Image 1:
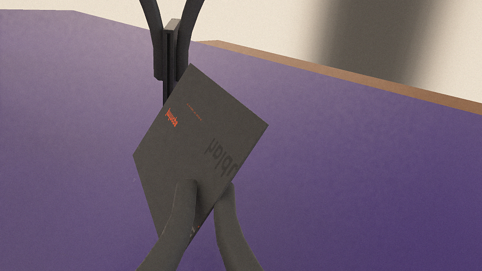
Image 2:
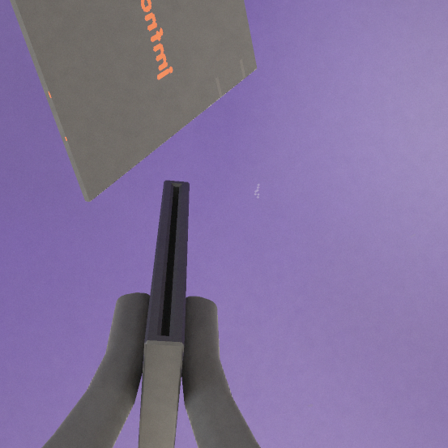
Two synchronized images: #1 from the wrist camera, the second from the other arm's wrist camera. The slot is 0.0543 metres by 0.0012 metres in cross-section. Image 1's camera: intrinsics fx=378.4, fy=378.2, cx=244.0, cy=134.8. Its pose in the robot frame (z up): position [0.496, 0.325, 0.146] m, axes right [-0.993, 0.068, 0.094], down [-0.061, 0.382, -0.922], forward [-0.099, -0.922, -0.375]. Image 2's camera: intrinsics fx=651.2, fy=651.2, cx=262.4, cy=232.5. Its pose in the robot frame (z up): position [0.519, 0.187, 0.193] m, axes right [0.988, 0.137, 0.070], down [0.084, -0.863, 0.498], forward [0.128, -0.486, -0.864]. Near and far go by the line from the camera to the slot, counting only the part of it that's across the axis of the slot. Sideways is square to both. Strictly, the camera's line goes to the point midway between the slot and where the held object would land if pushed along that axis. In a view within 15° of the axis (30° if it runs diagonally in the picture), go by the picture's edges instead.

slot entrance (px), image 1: (168, 86)
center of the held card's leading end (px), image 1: (161, 109)
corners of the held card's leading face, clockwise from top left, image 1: (188, 65), (190, 66), (135, 153), (133, 152)
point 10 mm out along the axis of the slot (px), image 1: (165, 92)
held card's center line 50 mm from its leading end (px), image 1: (187, 151)
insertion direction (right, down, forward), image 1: [-0.07, -0.42, 0.90]
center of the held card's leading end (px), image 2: (185, 124)
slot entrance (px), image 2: (172, 243)
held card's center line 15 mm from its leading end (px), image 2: (163, 39)
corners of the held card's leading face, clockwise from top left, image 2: (91, 197), (250, 71), (254, 71), (96, 197)
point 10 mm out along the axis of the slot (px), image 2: (176, 193)
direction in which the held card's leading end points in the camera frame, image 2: [0.18, 0.84, 0.51]
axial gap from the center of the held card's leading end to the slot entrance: 20.7 mm
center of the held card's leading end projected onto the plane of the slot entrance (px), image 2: (177, 229)
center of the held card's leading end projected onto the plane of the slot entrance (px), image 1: (166, 96)

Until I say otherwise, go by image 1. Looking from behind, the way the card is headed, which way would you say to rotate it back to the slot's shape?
Counterclockwise.

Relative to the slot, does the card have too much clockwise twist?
Yes.

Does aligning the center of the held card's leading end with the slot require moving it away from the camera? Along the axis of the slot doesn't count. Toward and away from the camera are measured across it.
no

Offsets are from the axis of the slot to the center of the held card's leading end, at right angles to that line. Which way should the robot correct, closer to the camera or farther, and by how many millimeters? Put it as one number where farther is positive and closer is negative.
-5.7 mm

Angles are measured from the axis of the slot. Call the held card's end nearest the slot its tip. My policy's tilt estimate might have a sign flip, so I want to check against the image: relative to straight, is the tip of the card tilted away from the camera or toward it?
The tip is tilted away from the camera.

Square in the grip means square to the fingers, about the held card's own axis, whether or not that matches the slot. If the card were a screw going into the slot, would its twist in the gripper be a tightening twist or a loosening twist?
It would be a tightening twist of 31.2 degrees.

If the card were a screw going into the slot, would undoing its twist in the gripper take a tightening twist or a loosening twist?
It would take a loosening twist of 31.2 degrees.

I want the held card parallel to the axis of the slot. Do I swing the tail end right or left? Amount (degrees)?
left, 16.4°

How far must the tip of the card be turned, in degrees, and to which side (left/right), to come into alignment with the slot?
16.4 degrees, right

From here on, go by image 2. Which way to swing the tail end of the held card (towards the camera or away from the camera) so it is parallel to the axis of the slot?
away

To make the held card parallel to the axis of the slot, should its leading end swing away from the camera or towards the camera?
towards
